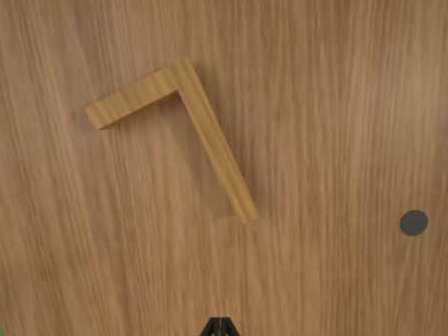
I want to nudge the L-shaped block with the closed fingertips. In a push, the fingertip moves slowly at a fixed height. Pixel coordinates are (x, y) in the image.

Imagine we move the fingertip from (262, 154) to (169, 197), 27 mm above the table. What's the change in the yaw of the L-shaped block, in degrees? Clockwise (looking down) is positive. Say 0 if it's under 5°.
43
